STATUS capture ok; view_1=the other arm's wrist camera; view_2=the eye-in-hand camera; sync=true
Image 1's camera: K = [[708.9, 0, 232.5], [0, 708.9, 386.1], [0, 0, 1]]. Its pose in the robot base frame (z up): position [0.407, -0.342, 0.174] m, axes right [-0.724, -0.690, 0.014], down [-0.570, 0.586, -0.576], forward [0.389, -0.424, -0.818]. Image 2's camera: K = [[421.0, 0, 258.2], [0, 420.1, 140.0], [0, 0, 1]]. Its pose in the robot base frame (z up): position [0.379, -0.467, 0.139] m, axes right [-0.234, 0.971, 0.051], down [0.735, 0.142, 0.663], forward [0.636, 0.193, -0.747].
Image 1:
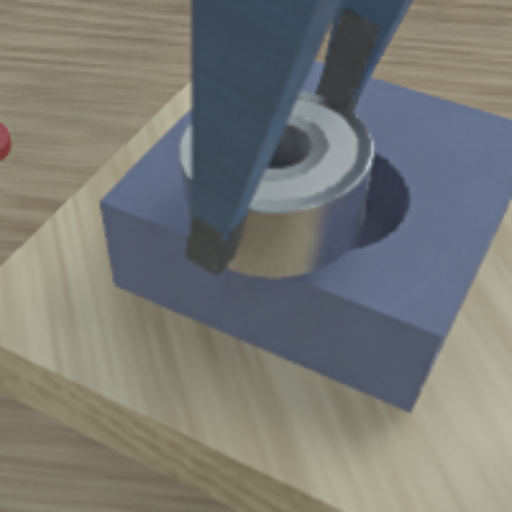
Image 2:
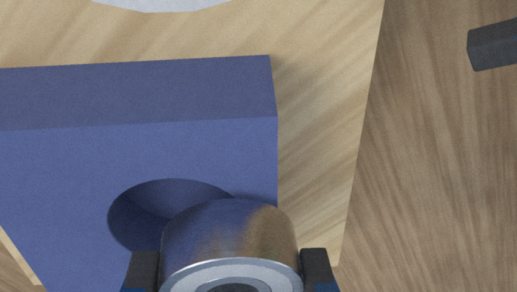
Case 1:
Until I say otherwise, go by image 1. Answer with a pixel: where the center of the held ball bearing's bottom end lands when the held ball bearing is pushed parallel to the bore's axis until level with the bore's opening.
(274, 218)

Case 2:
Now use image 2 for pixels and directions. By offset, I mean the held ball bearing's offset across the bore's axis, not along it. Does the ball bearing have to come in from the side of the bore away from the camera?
Yes

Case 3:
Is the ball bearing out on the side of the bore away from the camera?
Yes

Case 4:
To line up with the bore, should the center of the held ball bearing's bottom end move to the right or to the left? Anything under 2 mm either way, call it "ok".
Left

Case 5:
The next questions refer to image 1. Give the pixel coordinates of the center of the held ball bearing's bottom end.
(275, 212)

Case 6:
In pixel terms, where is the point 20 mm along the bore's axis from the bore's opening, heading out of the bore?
(333, 119)

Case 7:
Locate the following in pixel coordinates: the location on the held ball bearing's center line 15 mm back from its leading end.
(275, 160)

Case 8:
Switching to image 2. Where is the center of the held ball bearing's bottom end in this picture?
(229, 239)

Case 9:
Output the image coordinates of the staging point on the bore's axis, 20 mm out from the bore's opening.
(172, 285)

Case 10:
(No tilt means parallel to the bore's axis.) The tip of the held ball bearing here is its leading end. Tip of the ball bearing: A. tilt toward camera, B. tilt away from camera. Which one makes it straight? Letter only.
B

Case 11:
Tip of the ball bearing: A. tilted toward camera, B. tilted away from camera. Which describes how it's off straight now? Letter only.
A

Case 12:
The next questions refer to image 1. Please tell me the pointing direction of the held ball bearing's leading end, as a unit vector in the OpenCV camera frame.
[0.05, 0.57, 0.82]

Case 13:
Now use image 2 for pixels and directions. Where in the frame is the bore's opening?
(179, 226)

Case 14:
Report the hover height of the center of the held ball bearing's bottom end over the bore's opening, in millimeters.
1.7 mm

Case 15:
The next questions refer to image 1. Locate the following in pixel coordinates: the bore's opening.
(322, 190)

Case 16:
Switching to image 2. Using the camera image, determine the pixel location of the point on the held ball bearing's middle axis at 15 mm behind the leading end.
(231, 283)

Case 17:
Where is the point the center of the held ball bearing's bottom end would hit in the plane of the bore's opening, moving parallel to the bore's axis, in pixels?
(229, 234)
